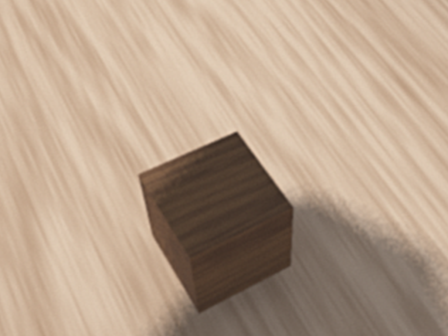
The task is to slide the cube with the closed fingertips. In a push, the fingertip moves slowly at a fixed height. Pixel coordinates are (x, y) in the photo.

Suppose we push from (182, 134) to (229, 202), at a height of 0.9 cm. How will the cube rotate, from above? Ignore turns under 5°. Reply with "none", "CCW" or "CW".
CW
